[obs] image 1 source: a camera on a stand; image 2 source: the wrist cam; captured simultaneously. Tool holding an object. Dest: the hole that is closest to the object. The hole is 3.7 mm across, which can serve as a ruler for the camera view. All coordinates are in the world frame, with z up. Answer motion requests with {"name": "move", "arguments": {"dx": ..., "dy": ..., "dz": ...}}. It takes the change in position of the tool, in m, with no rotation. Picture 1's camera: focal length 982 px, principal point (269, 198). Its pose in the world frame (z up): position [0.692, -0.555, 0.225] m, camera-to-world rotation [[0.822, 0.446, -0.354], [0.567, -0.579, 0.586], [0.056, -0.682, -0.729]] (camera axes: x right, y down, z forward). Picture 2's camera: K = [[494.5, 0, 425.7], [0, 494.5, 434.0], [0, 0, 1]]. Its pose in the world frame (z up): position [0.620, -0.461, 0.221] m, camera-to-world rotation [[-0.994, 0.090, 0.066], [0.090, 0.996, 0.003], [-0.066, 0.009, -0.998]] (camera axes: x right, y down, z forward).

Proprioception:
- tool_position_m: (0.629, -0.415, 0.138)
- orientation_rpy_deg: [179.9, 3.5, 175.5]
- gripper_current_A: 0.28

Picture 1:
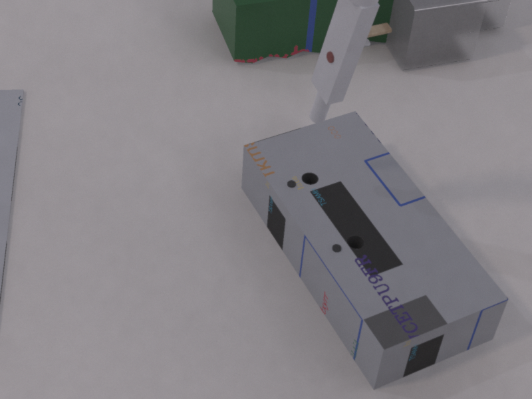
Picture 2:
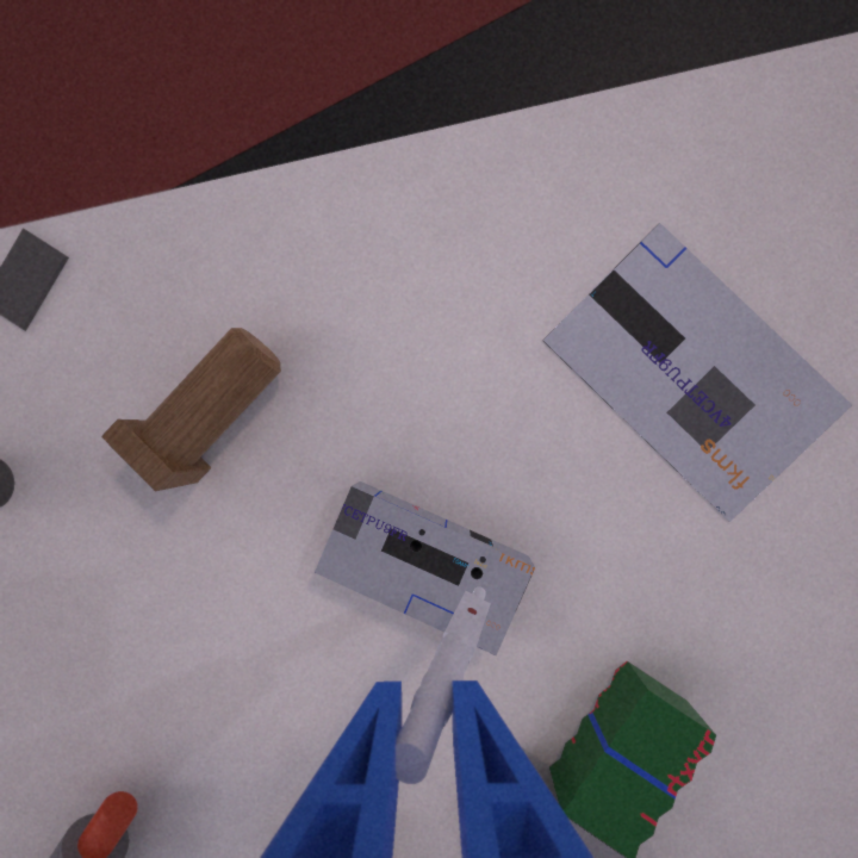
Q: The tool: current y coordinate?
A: -0.415
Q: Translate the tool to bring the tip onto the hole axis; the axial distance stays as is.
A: {"name": "move", "arguments": {"dx": 0.000, "dy": 0.000, "dz": 0.000}}
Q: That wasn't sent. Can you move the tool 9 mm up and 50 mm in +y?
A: {"name": "move", "arguments": {"dx": 0.000, "dy": 0.050, "dz": 0.009}}
